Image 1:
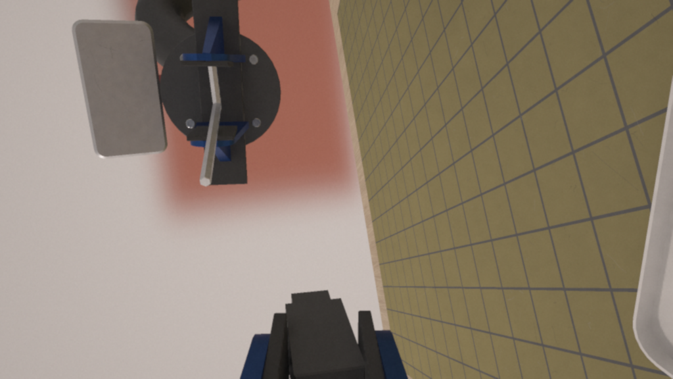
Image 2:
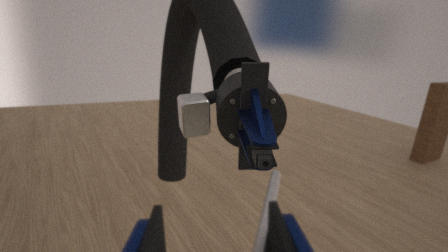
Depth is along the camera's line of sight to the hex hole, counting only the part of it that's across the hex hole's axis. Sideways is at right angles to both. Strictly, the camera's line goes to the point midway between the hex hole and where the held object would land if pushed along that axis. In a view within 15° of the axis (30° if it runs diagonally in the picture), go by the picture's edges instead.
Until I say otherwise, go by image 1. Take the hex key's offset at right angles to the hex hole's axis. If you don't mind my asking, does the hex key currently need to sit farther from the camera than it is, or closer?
farther

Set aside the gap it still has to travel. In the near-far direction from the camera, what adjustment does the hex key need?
Move it farther from the camera.

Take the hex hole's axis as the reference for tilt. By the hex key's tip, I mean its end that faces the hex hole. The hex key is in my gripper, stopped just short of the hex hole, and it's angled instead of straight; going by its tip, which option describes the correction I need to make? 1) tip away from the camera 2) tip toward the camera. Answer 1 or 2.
2

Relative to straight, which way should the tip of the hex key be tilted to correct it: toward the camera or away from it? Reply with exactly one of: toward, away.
toward

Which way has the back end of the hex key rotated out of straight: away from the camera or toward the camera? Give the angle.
Toward the camera, 18°

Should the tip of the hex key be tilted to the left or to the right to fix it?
The tip should be tilted to the left.

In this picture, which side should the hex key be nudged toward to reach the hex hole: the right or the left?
It should be nudged toward the right.

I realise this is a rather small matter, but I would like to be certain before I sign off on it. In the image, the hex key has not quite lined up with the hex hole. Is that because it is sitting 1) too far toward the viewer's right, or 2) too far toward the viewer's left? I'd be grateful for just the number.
2
